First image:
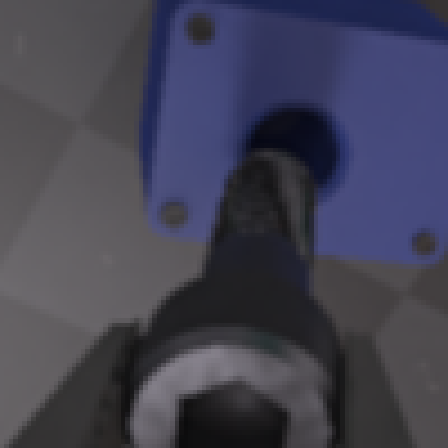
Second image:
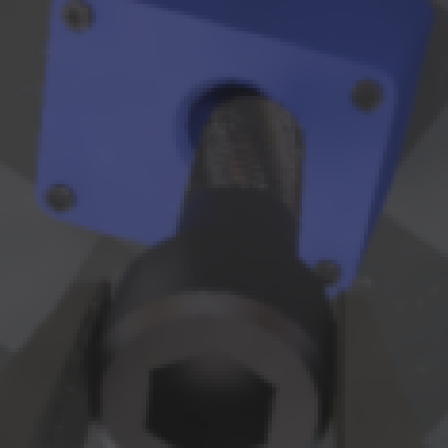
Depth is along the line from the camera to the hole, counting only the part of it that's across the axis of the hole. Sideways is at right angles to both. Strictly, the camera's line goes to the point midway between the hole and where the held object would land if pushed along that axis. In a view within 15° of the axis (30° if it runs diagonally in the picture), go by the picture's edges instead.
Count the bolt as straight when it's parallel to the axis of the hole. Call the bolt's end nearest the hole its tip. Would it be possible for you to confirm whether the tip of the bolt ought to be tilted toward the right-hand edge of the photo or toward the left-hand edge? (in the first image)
It ought to be tilted toward the left-hand edge.
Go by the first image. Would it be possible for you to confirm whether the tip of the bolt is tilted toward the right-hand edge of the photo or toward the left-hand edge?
It is tilted toward the right-hand edge.
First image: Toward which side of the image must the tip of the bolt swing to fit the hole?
Left
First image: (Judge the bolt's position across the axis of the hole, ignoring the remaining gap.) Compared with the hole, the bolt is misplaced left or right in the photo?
Left
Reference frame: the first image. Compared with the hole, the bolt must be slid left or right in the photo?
Right
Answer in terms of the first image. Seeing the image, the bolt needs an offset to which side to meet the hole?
The right
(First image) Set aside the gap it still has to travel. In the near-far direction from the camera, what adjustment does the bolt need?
Move it nearer the camera.
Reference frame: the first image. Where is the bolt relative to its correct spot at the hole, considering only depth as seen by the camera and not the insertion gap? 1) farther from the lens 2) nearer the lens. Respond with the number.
1
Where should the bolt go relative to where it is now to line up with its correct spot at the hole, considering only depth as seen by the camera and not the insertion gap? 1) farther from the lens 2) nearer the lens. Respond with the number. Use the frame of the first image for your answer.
2
